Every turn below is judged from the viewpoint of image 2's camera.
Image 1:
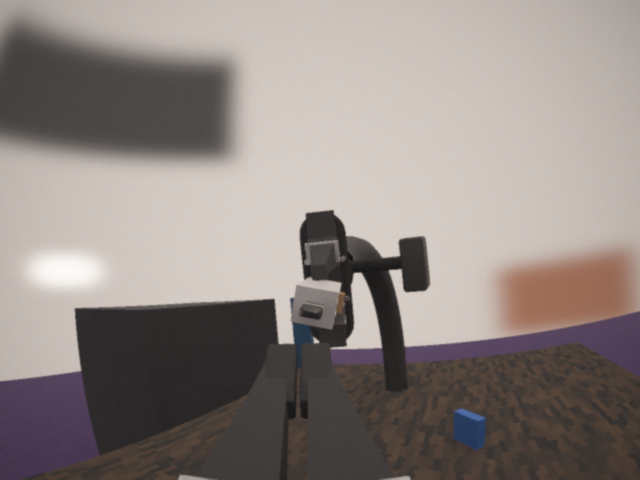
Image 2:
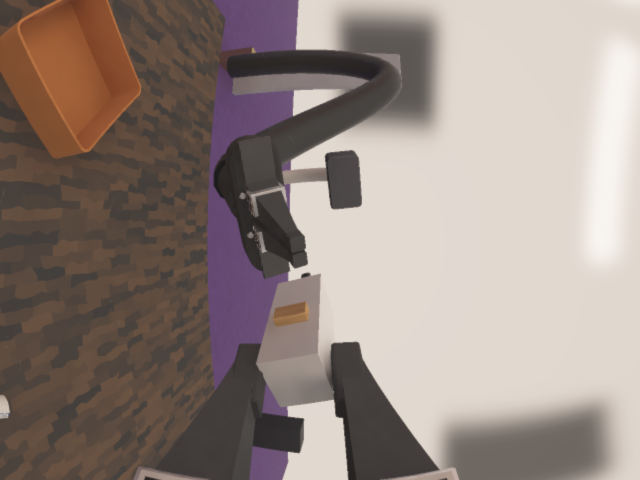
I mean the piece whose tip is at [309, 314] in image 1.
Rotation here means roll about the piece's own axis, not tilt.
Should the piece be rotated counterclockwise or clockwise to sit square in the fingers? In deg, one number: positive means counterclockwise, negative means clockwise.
-15
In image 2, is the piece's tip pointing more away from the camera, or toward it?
Away
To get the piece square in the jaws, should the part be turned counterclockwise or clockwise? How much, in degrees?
15 degrees clockwise
